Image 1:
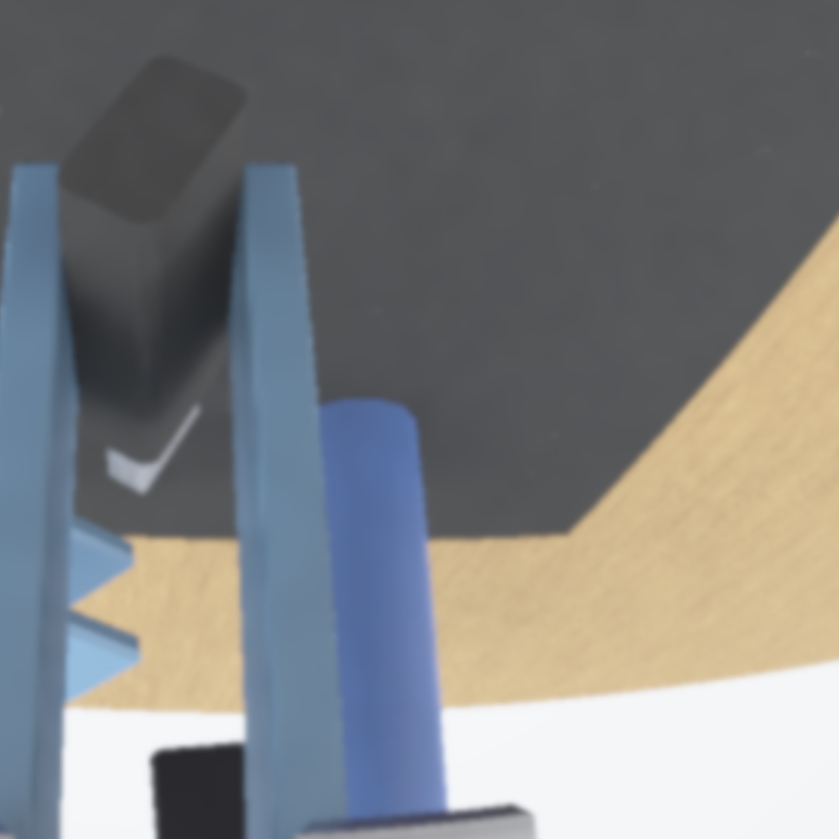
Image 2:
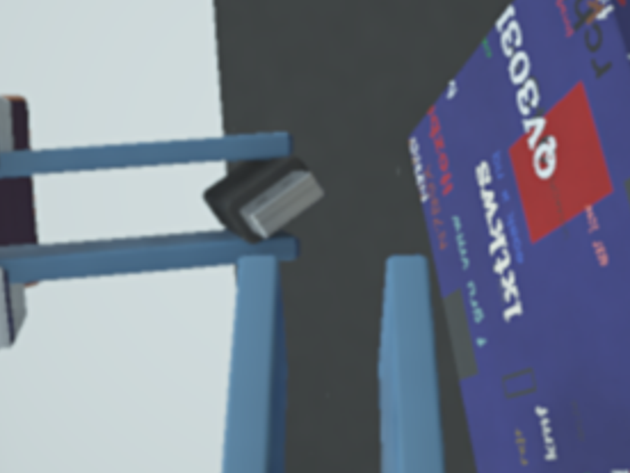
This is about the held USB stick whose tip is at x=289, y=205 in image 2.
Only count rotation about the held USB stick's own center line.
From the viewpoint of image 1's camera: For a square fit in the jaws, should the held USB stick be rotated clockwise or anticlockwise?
Anticlockwise

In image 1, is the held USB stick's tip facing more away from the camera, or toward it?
Away

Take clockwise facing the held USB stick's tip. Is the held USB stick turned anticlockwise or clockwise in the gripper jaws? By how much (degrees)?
Anticlockwise, 31°

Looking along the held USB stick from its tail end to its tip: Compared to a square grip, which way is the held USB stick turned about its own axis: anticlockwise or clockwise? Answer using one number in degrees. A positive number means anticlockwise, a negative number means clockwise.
-31

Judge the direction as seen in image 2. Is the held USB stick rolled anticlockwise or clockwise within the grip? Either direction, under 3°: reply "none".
Anticlockwise
